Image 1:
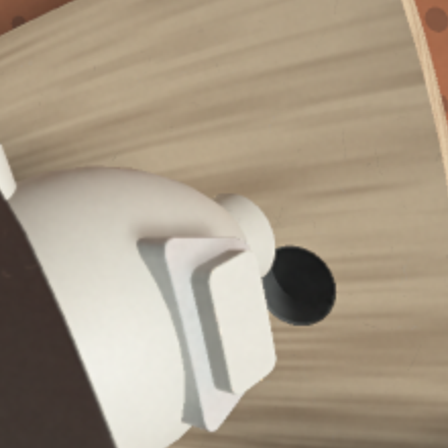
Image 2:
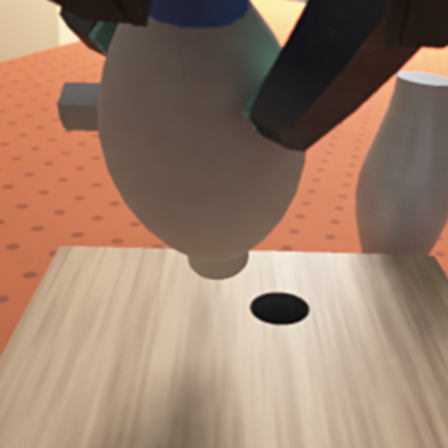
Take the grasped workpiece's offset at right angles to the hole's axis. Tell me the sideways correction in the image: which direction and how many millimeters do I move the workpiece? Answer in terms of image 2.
Right, 14 mm
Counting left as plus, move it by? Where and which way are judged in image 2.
-14 mm
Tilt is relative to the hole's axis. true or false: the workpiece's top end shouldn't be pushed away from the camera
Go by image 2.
false
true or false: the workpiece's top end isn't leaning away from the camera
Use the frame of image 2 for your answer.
true
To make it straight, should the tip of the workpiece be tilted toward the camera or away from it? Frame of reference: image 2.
The tip should be tilted 18° toward the camera.
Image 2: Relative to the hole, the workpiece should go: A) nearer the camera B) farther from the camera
B
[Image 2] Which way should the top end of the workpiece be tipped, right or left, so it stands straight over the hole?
It should be tipped right.
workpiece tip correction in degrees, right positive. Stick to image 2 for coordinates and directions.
-2
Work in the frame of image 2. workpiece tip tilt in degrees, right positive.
2
